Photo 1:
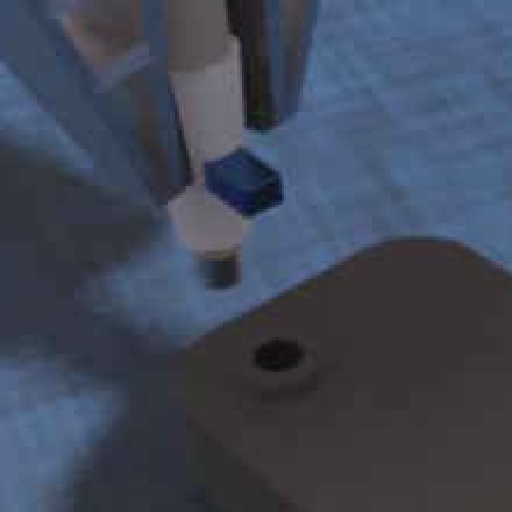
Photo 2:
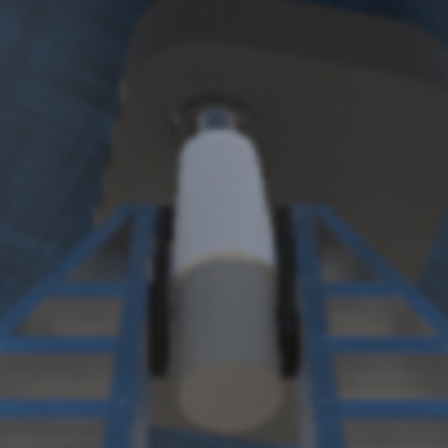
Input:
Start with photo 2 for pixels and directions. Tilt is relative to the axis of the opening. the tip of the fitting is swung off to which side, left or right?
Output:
left
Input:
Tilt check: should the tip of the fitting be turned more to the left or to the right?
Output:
right
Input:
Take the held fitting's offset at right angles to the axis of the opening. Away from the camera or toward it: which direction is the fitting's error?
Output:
Toward the camera.
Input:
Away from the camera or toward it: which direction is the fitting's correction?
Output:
Away from the camera.
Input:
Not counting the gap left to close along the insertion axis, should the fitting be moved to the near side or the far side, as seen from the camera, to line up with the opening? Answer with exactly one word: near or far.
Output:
far
